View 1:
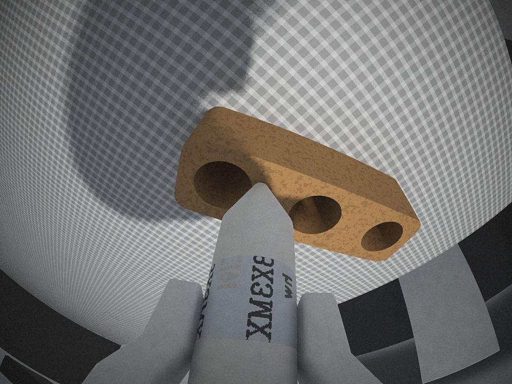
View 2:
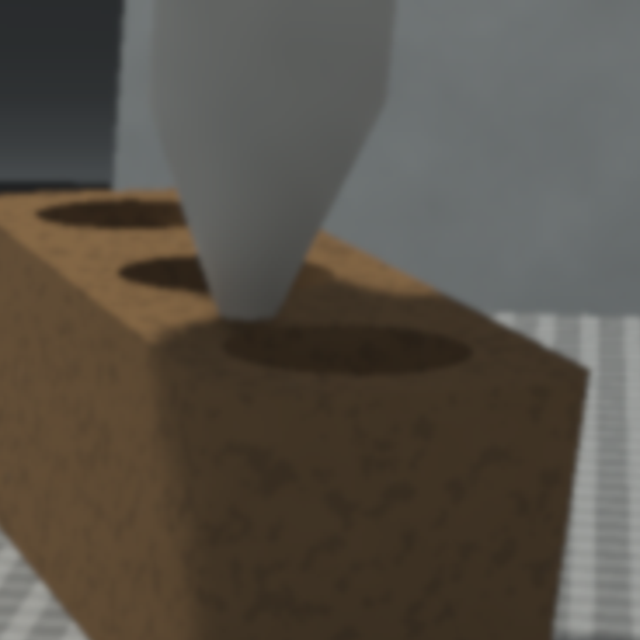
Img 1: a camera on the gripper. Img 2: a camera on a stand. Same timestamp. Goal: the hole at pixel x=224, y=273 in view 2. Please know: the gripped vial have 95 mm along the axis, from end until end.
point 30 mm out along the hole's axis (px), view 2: (244, 38)
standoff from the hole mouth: 1.1 mm
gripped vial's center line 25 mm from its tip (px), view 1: (257, 228)
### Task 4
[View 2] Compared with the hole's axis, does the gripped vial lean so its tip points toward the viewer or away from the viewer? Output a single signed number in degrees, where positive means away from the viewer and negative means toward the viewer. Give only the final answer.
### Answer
0
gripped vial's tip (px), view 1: (260, 188)
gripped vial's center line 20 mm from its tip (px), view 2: (261, 145)
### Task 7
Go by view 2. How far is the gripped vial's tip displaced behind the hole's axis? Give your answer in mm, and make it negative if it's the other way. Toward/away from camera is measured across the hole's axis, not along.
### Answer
-33.9
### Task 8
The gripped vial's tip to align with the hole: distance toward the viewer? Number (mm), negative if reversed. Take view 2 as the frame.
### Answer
-33.9
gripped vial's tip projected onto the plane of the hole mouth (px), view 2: (246, 323)
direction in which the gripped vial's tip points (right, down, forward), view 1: [0.07, -0.63, 0.77]
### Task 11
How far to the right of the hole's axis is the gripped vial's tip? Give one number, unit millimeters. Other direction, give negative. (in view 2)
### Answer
3.2
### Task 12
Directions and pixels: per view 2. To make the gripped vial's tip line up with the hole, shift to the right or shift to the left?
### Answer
left
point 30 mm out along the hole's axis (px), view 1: (322, 264)
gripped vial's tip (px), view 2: (247, 313)
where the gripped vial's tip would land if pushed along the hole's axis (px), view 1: (260, 187)
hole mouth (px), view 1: (315, 216)
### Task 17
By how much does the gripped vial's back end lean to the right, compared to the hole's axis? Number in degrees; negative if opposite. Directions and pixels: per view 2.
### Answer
0
